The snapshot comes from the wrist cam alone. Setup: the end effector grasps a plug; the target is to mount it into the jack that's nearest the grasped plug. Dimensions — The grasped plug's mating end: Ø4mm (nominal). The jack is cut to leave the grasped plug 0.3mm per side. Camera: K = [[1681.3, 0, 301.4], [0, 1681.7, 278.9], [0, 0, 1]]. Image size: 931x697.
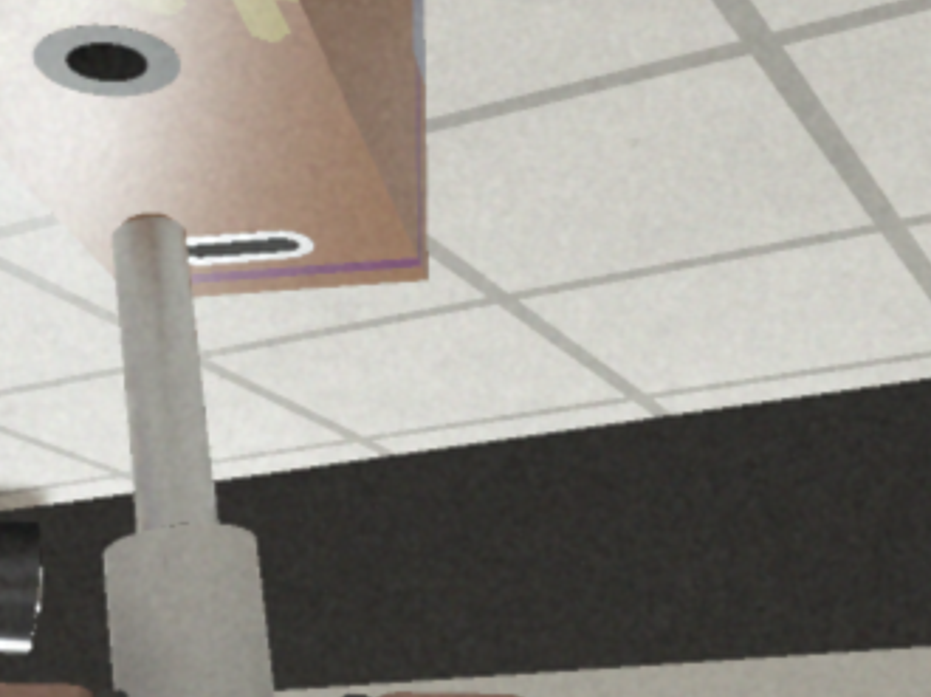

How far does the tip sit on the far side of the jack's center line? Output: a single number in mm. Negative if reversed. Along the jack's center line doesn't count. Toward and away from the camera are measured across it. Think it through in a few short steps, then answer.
Tip at (147,225), jack at (107,61)
Gap along the axis ≈ 8.6 mm
Pushed straight in, it lands at (155,82)
Its miss has a component of 17.0 px away from the camera
Scale that way ≈ 8.64 px/mm
Offset = 17.0 / 8.64 = 2.0 mm
Final answer: +2.0
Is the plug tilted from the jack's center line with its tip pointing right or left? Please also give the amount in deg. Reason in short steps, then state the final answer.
Tip at (147,225)
20 mm back along its center line: (183,588)
If it were straight, that would be at (128,598)
The difference has a component of 54.0 px right
At about 20.51 px/mm, that's 54.0 / 20.51 = 2.6 mm
Its back end leans asin(2.6 / 20) = 7° that way, so its tip points left
Final answer: left, 7°
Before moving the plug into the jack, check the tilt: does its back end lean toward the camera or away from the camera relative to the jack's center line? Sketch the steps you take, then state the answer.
If it were straight, the plug would be seen about 67° from end-on
It's seen about 62° from end-on
Its back end leans 67 - 62 = 5° toward the camera, so its tip points away from the camera
Final answer: toward
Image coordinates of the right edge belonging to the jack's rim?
(148,64)
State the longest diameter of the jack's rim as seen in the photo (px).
84 px
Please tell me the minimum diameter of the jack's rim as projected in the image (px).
40 px
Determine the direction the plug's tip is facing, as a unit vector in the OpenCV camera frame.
[-0.13, -0.89, 0.43]
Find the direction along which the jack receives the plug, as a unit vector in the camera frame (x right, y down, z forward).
[0.01, -0.93, 0.36]
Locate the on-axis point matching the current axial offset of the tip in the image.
(97,207)
